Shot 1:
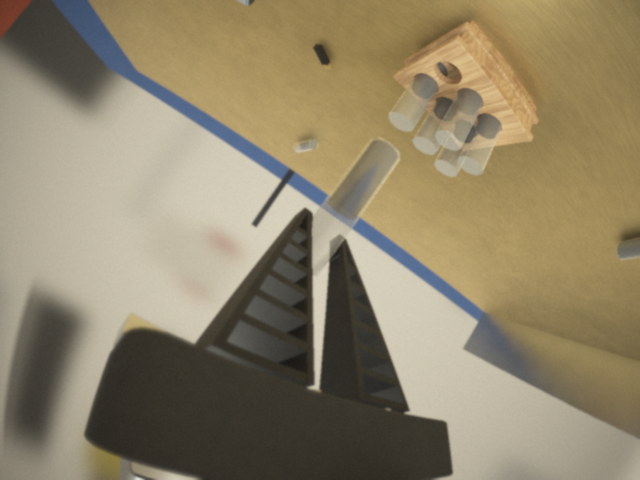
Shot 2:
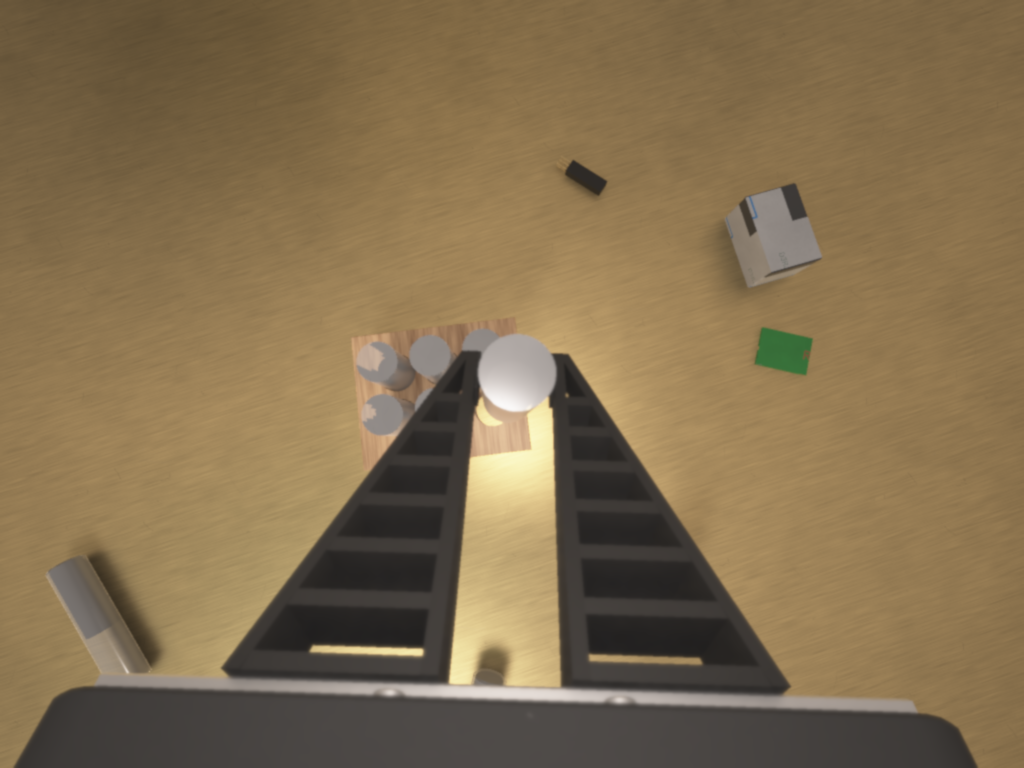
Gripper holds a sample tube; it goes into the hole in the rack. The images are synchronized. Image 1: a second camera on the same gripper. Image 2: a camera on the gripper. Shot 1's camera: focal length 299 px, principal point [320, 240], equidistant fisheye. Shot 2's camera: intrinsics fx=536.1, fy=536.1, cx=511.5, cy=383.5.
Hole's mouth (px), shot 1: [448, 73]
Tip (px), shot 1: [386, 148]
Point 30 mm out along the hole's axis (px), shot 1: [431, 99]
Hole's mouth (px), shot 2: [492, 406]
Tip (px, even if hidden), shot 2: [507, 398]
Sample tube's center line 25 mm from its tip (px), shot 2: [509, 392]
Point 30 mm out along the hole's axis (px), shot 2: [490, 403]
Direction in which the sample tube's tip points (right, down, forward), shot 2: [-0.04, 0.11, 0.99]
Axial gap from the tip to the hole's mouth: 82.8 mm
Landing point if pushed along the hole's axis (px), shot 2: [508, 409]
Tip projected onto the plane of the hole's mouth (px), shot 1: [441, 62]
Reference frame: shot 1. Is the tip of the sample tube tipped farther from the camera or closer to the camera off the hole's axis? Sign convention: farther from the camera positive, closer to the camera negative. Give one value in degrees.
0.5
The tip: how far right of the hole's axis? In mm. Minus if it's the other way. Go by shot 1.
-7.4
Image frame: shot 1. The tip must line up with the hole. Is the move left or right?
Right
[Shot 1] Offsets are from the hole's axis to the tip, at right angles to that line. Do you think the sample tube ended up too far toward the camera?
Yes
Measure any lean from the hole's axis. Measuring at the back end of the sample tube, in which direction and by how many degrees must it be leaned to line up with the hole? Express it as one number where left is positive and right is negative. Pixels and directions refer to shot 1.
-2.4°
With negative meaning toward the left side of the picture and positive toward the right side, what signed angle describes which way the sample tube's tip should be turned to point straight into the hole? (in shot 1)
-2.4°
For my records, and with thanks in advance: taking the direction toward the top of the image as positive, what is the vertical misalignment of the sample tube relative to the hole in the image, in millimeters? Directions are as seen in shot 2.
-1.2 mm
